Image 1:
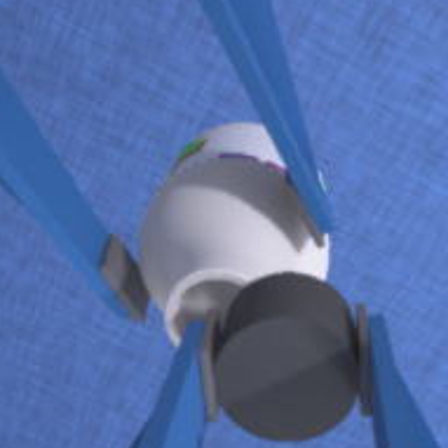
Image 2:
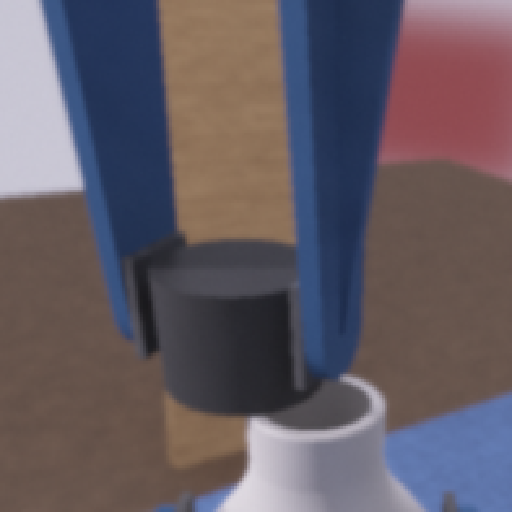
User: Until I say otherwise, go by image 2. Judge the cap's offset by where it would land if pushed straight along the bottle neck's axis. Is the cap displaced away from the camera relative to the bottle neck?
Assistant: Yes
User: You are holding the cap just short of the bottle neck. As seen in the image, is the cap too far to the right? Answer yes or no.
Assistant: No
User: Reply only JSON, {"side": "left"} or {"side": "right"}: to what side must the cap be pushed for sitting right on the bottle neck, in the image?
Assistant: {"side": "right"}
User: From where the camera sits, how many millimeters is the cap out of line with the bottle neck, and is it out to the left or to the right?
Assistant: 12.1 mm, to the left
